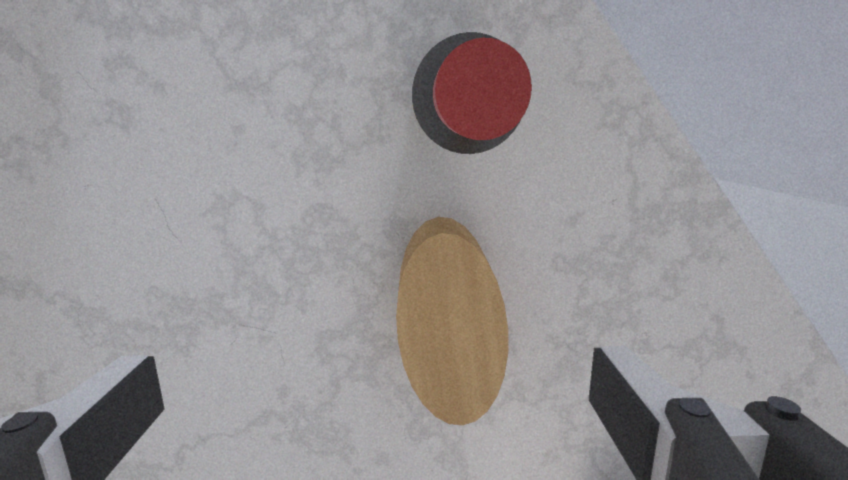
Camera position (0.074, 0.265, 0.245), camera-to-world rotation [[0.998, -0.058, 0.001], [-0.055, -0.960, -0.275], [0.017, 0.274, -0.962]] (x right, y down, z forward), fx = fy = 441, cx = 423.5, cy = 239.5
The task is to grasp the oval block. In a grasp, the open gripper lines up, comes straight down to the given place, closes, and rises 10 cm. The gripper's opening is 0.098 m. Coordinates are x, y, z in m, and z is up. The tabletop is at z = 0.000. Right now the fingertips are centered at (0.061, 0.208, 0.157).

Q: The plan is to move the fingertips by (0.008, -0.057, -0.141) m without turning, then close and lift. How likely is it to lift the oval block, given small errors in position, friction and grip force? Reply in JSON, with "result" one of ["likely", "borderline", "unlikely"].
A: {"result": "likely"}

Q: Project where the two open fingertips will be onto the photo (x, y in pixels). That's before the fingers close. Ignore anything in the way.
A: (334, 323) and (505, 320)

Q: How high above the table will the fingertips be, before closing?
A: 0.016 m

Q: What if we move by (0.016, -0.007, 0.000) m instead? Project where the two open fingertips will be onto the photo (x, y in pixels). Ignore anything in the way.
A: (234, 406) and (656, 397)

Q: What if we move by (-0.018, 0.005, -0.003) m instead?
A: (81, 360) and (507, 351)

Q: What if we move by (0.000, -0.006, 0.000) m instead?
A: (166, 404) and (589, 395)

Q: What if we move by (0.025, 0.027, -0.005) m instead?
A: (260, 257) and (699, 250)

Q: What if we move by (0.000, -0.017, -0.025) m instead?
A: (220, 384) and (555, 377)

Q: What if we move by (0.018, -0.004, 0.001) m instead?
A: (241, 395) and (670, 386)

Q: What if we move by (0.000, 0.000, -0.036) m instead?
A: (226, 313) and (545, 307)

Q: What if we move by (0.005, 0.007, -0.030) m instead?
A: (229, 301) and (568, 295)
